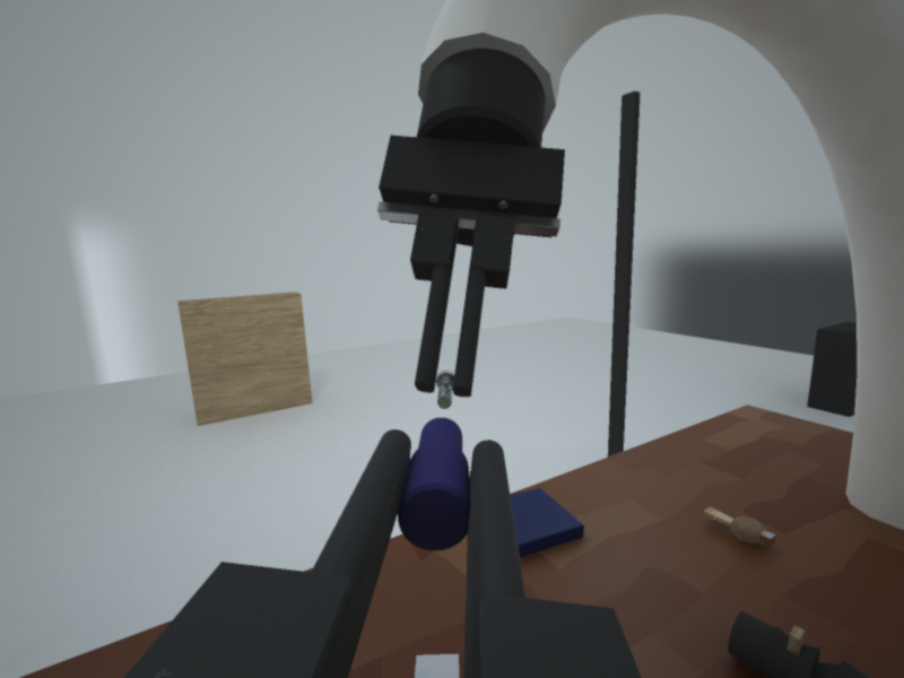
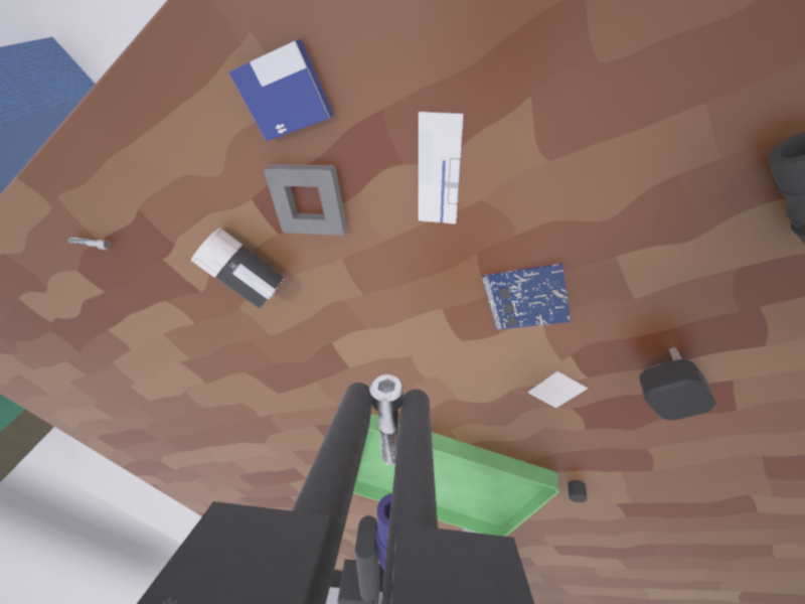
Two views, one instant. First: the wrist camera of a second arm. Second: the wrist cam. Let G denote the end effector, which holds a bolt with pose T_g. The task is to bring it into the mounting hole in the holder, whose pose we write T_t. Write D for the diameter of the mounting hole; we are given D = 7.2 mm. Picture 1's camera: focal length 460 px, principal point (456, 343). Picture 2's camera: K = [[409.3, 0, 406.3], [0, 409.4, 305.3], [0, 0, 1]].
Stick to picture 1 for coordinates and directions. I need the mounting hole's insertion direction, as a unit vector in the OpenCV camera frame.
[0.00, 0.18, -0.98]

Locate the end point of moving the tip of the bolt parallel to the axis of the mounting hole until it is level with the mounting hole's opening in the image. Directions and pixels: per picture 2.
(393, 507)

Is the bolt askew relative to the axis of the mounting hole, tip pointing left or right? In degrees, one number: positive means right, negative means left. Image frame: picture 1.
0

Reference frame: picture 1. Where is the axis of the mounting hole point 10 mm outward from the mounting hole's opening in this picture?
(442, 425)

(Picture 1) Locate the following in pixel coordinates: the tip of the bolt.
(444, 402)

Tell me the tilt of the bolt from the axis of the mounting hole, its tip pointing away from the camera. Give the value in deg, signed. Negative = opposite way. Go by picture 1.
0

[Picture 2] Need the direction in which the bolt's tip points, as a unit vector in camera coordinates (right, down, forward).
[0.01, 0.77, 0.64]

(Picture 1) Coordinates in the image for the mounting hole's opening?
(441, 436)

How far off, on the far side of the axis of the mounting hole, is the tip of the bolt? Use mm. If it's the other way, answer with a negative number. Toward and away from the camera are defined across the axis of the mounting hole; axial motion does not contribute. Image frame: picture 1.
0.6

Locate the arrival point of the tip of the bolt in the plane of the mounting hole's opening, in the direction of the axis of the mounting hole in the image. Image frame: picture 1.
(441, 438)

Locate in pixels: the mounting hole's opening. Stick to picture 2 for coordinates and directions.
(393, 509)

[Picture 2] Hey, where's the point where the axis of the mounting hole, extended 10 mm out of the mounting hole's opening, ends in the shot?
(392, 497)

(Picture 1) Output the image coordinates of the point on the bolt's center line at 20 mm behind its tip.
(445, 388)

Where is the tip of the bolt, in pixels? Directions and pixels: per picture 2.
(390, 456)

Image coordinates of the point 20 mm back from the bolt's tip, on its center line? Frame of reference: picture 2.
(388, 421)

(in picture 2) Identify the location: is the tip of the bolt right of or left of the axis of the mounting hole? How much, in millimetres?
0.1 mm right
